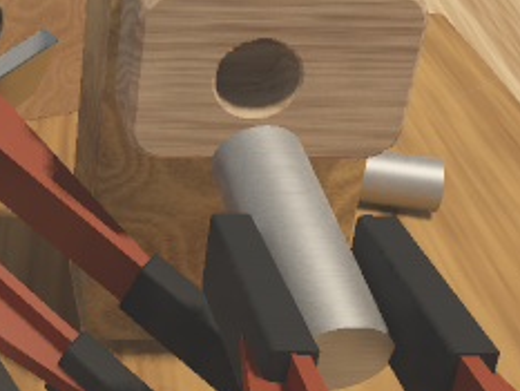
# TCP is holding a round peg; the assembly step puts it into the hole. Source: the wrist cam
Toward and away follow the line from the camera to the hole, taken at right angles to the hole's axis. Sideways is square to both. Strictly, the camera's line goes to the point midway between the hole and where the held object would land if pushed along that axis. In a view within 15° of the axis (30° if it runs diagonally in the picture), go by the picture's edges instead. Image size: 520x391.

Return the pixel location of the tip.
(256, 158)
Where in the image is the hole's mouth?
(258, 79)
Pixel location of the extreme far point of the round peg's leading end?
(272, 183)
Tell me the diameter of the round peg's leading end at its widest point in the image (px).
93 px
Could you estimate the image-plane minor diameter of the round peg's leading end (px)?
60 px
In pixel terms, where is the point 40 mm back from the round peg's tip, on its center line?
(329, 336)
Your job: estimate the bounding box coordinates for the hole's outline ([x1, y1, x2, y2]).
[215, 40, 301, 116]
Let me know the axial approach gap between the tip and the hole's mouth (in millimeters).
24.4 mm
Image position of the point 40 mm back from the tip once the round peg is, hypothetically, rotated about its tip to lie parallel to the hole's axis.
(329, 295)
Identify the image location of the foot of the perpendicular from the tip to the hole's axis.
(295, 137)
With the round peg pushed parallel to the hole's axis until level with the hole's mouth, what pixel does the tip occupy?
(223, 97)
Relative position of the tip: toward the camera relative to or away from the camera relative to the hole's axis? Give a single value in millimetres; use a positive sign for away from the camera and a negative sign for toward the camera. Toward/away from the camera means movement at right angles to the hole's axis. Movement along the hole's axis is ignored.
0.1
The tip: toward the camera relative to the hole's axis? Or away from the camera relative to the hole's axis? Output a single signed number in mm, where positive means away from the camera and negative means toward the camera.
0.1
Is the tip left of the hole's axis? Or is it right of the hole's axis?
Left
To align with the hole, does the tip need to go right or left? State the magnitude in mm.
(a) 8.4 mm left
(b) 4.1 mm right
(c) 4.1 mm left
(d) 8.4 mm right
d
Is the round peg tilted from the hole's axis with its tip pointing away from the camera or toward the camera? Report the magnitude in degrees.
Toward, 13.0°
